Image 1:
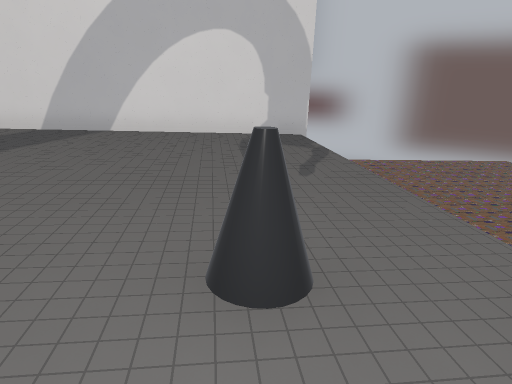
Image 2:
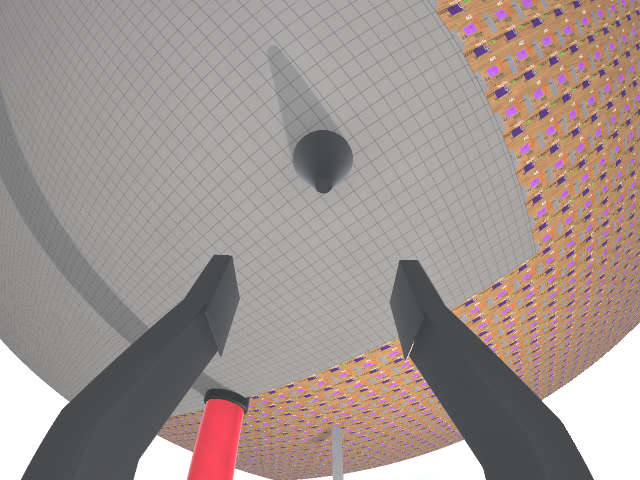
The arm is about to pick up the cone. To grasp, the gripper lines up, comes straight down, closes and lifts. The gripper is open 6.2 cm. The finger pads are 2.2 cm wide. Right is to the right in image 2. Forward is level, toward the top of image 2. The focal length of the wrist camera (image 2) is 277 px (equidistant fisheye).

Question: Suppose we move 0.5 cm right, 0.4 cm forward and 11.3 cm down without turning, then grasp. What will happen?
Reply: It's held firmly, and lifts cleanly.

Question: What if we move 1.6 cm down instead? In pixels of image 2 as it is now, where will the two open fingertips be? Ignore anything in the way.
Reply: (245, 255) and (386, 259)

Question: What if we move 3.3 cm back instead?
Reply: (249, 334) and (382, 337)

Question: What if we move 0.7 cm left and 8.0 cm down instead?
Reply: (258, 201) and (355, 203)
